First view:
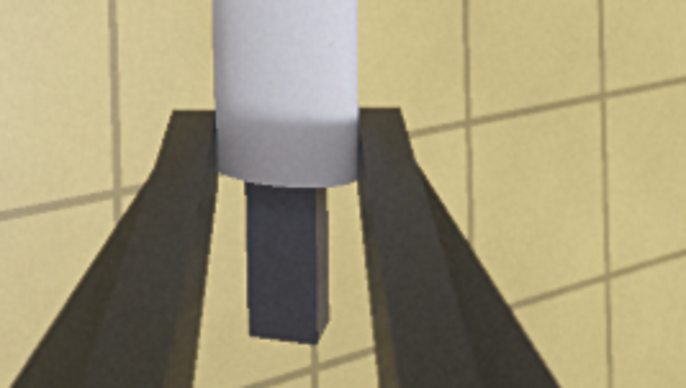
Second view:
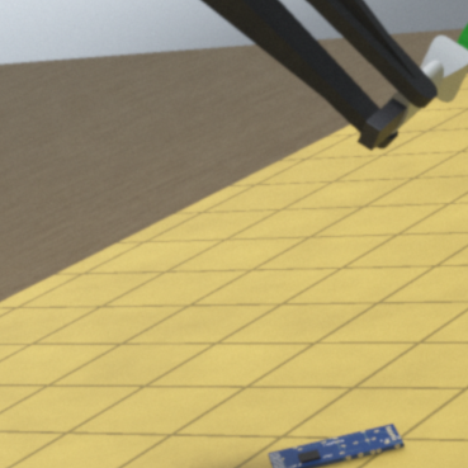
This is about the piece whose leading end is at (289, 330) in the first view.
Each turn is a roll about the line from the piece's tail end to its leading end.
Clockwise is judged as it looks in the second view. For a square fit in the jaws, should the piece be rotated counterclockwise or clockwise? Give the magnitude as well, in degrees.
16 degrees clockwise

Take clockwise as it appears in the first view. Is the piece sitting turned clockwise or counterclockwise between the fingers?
Clockwise

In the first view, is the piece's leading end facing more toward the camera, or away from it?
Away

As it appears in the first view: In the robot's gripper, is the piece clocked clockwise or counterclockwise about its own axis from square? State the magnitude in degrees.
16 degrees clockwise

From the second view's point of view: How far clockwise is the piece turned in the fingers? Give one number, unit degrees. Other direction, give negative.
-16
